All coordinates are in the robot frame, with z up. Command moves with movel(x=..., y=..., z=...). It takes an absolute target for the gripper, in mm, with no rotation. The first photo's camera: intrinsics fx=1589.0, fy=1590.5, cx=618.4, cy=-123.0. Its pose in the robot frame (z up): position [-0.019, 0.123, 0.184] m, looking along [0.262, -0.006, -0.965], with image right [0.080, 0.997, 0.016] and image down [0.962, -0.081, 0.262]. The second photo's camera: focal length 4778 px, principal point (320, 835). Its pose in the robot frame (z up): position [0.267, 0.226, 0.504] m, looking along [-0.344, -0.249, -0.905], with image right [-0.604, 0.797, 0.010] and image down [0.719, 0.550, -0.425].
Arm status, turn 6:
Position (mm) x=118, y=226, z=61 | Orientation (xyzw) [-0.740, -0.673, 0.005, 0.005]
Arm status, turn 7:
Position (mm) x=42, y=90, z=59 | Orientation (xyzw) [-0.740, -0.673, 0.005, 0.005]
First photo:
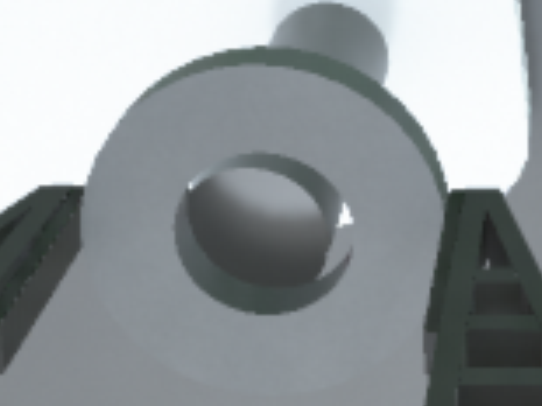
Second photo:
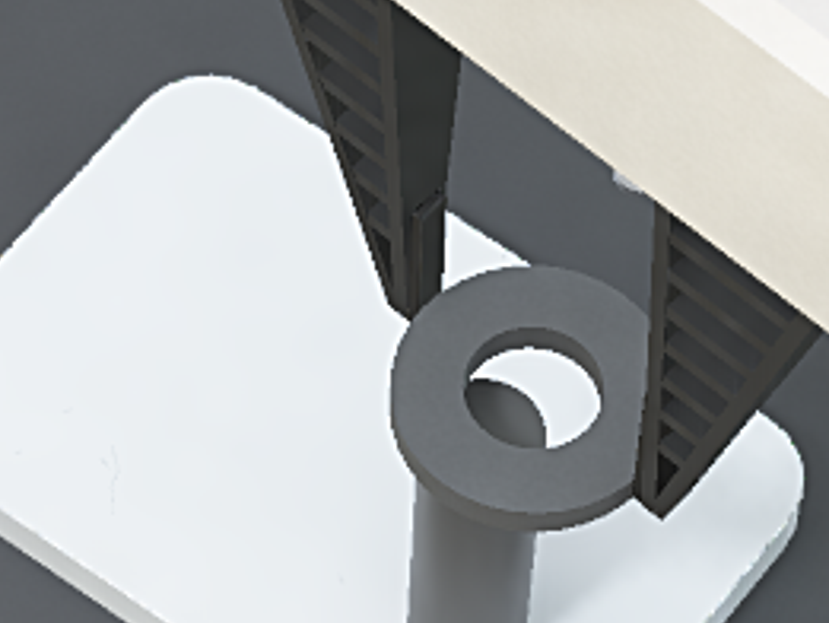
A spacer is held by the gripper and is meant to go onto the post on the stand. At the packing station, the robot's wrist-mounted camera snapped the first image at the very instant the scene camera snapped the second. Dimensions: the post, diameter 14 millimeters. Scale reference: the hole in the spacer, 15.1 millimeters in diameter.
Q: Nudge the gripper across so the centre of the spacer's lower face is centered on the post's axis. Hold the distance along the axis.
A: movel(x=46, y=87, z=59)
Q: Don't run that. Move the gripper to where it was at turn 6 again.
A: movel(x=118, y=226, z=61)
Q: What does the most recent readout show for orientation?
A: [-0.740, -0.673, 0.005, 0.005]
